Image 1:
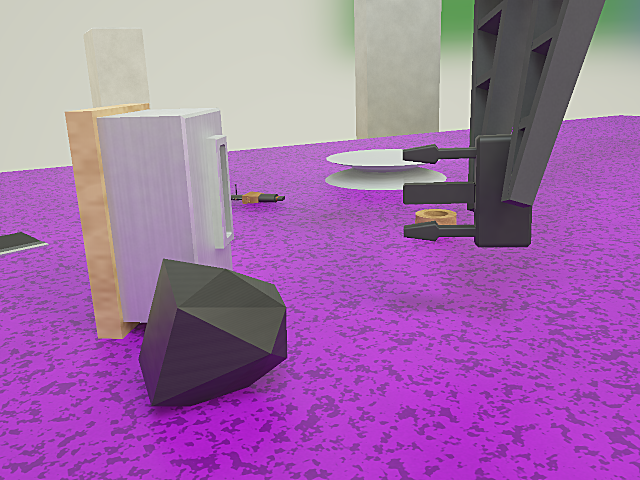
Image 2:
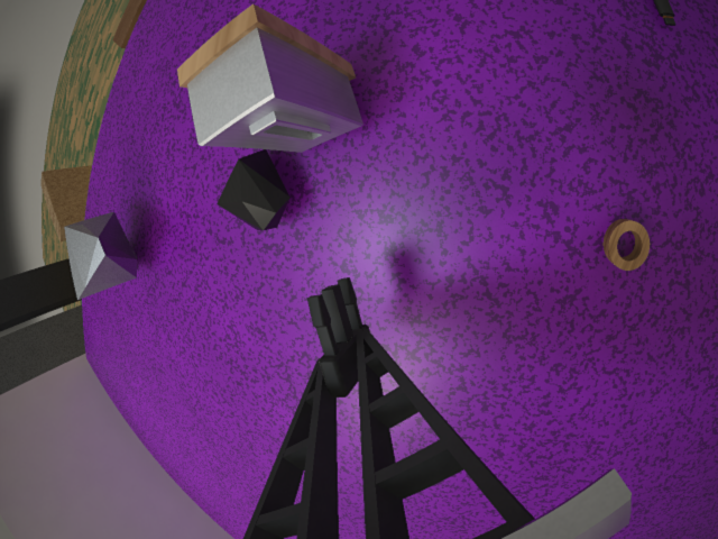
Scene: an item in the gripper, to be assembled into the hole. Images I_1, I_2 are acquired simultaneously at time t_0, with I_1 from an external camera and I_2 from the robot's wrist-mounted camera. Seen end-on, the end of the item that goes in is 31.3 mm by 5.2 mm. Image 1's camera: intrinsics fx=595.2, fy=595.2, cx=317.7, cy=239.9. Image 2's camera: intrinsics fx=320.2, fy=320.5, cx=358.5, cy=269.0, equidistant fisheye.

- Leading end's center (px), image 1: (403, 193)
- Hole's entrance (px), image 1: (225, 191)
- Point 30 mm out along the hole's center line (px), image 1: (311, 190)
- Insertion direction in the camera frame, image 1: [-0.99, -0.01, 0.15]
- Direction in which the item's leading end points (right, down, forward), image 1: [-0.98, 0.01, 0.18]
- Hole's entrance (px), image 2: (295, 133)
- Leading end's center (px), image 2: (330, 286)
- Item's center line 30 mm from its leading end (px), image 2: (349, 356)
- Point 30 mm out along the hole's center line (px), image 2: (316, 206)
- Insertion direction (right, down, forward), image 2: [-0.28, -0.95, -0.14]
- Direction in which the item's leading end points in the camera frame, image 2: [-0.25, -0.96, -0.14]
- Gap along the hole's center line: 61.0 mm
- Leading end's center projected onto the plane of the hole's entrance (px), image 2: (286, 138)
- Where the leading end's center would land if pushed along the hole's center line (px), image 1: (221, 194)
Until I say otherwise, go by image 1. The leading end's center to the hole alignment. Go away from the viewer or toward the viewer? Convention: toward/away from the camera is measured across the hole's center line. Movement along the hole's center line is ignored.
Away
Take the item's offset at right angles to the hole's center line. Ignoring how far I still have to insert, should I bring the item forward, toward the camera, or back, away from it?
I should bring it back.
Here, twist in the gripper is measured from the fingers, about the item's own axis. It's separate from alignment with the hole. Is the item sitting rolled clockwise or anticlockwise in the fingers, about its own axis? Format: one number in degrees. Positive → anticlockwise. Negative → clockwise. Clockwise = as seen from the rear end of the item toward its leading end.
17
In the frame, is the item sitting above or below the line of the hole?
Below
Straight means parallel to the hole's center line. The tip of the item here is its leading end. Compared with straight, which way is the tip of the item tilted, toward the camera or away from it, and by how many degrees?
Away from the camera, 2°
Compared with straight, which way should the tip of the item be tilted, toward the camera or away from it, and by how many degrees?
Toward the camera, 2°
